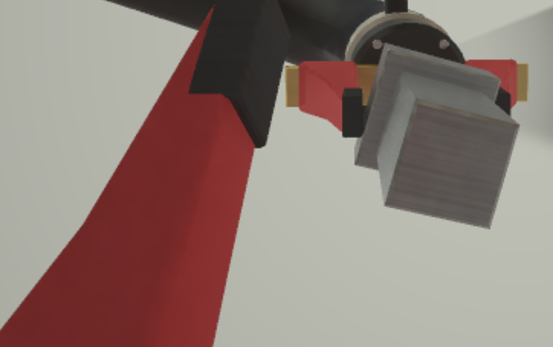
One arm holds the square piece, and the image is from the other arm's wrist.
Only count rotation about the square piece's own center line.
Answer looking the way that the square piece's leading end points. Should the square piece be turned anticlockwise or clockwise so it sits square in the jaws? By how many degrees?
15.8 degrees clockwise

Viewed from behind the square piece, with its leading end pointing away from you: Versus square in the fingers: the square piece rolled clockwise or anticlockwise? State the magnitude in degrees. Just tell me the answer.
15.8 degrees anticlockwise
